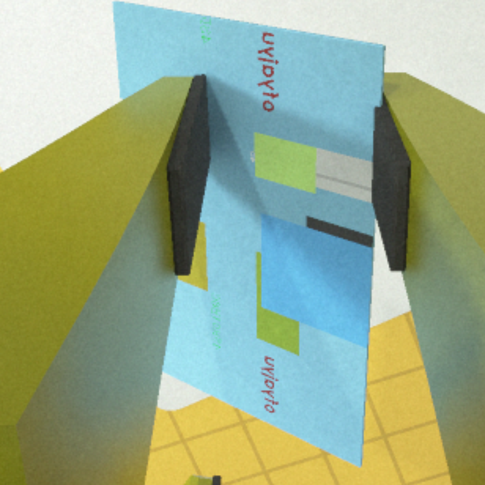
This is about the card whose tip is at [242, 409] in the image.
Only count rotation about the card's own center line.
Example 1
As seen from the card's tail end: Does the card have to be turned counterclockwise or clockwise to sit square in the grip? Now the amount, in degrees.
counterclockwise, 30°
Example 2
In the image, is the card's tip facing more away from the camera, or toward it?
away
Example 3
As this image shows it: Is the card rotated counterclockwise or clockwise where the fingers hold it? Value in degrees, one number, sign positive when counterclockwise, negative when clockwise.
-30
